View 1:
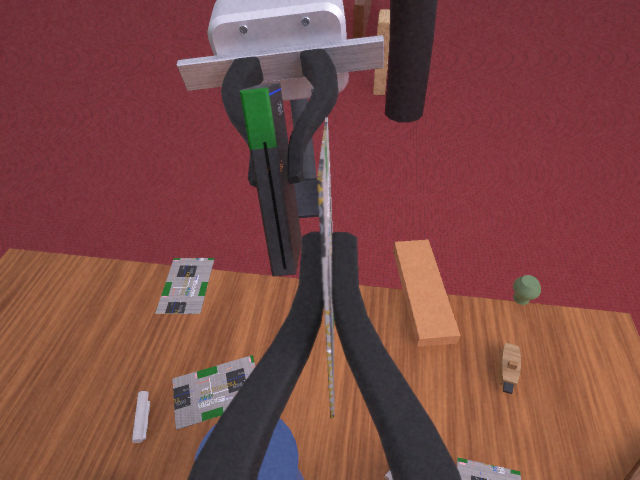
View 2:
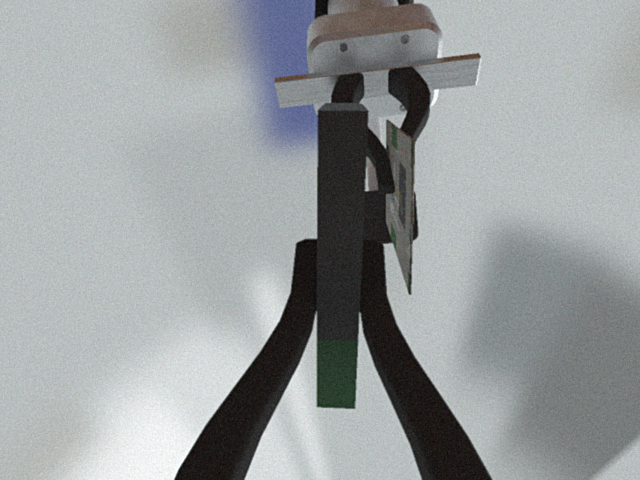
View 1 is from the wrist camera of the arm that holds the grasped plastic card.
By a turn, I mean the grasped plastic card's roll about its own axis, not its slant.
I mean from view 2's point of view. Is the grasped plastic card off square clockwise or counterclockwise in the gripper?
clockwise
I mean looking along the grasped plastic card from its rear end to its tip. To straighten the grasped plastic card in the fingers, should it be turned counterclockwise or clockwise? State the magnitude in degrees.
clockwise, 3°
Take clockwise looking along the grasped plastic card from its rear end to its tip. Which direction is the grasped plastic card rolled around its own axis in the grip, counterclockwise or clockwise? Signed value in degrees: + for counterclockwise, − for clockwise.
3
